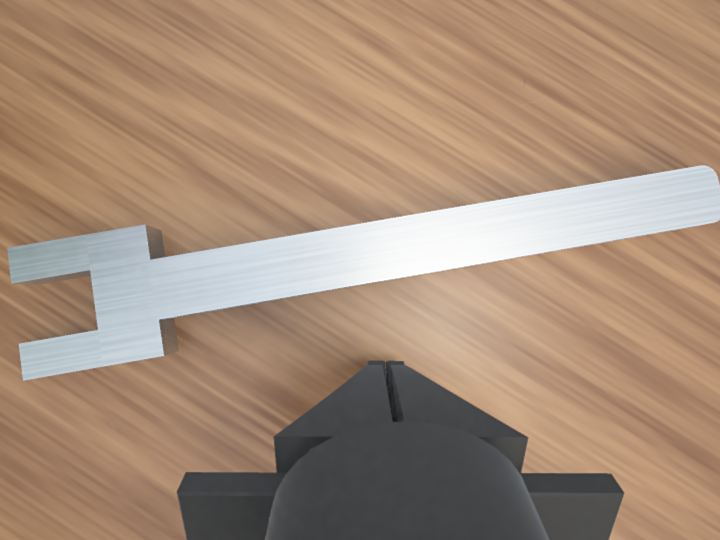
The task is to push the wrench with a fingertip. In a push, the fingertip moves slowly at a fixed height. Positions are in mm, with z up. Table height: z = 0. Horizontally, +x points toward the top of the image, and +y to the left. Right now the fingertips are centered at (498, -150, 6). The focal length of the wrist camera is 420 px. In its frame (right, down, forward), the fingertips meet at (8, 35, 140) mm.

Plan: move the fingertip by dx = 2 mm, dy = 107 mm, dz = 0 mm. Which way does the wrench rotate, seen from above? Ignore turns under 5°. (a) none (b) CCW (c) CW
a

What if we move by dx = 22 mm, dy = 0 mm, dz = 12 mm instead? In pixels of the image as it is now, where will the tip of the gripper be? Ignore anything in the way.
(387, 310)

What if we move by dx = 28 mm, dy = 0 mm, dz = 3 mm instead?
(385, 291)
